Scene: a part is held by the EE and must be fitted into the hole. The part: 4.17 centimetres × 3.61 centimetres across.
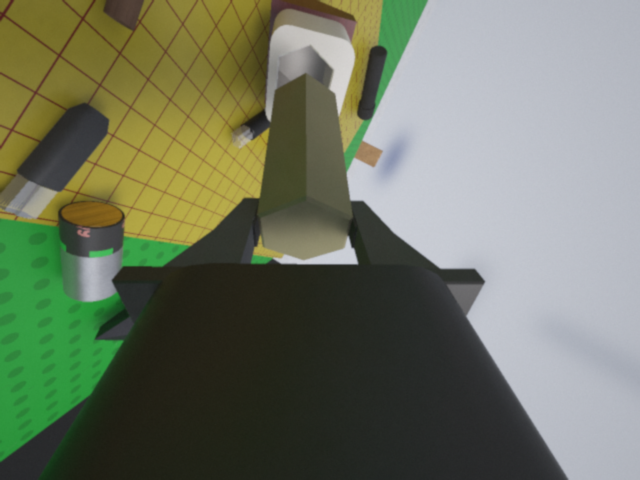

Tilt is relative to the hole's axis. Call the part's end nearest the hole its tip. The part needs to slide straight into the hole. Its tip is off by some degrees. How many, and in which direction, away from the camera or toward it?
2 degrees, toward the camera.
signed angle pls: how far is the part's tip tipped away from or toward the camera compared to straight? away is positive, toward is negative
-2°
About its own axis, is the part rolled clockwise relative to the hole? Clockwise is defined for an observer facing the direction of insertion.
No
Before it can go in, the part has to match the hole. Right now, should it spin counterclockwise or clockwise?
clockwise
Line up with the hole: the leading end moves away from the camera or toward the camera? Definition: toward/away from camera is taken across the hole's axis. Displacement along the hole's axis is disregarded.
Toward
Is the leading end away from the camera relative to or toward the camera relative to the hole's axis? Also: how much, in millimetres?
Away, 3 mm
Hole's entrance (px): (304, 80)
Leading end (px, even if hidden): (304, 108)
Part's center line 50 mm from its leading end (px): (304, 157)
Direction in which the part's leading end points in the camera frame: [-0.03, -0.80, 0.60]
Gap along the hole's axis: 33 mm
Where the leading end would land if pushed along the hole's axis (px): (304, 85)
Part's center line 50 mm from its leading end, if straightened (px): (306, 154)
